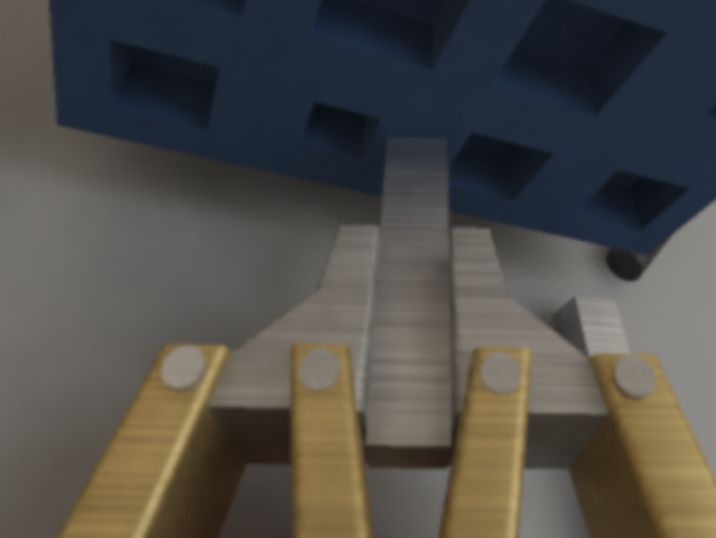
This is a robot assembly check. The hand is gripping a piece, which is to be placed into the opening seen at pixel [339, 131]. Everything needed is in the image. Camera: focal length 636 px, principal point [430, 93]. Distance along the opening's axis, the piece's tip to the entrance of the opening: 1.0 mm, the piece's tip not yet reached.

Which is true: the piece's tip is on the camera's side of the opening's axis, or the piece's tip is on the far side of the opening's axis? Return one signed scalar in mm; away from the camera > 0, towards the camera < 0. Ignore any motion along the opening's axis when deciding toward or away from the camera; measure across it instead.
3.7
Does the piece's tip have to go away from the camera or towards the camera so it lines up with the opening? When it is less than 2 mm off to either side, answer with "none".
Towards
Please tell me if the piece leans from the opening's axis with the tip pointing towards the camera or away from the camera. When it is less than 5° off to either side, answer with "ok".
ok
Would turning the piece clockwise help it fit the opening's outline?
Yes.
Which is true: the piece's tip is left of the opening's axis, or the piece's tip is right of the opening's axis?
Right
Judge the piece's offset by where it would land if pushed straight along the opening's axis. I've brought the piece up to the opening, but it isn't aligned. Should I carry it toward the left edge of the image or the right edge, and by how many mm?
The left edge, 13.6 mm
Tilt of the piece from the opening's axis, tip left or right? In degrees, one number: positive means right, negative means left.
0
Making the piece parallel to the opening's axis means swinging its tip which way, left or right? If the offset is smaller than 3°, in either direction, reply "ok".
ok
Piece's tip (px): [416, 155]
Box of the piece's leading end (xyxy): [387, 136, 447, 173]
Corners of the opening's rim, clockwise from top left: [314, 101], [380, 118], [361, 157], [299, 143]
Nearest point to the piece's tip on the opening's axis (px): [338, 135]
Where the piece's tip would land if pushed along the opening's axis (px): [416, 150]
